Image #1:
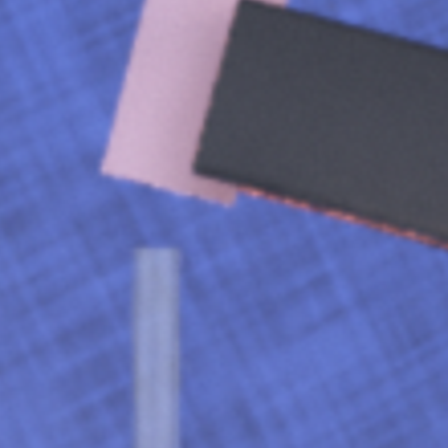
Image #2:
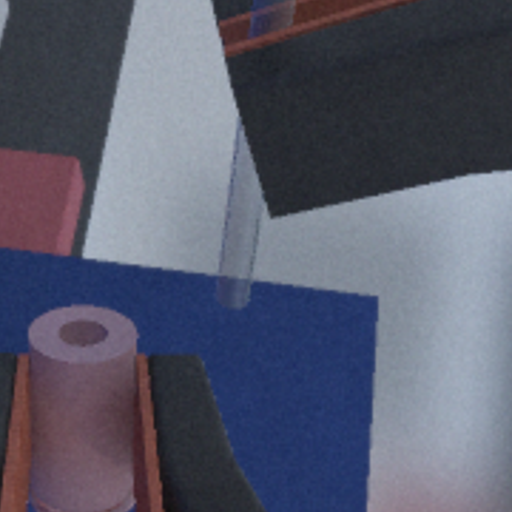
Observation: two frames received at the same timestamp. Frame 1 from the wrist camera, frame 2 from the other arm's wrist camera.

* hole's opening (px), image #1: (167, 189)
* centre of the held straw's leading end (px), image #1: (156, 248)
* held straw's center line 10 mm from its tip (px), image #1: (155, 332)
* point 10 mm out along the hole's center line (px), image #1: (149, 259)
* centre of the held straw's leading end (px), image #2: (231, 297)
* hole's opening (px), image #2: (82, 332)
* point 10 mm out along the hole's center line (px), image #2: (83, 281)
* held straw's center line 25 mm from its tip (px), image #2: (249, 177)
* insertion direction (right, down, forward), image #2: [-0.02, 0.92, 0.39]
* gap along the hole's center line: 7 mm
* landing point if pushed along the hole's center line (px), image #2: (228, 335)
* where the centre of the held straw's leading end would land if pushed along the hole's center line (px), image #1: (172, 188)

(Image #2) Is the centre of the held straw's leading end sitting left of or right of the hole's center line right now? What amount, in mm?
25 mm right

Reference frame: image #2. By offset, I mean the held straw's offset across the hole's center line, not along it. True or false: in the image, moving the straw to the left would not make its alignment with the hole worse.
True

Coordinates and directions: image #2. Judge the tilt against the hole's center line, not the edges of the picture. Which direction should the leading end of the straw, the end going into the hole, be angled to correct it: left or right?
right

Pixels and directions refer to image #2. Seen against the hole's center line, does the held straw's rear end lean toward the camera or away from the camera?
toward

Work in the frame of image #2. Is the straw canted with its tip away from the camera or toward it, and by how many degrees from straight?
Tip away from the camera, 14°

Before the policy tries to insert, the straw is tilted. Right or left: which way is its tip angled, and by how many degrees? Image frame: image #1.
Left, 14 degrees

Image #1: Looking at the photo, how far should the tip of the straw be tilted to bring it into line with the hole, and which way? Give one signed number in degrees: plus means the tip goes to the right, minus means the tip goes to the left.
14°
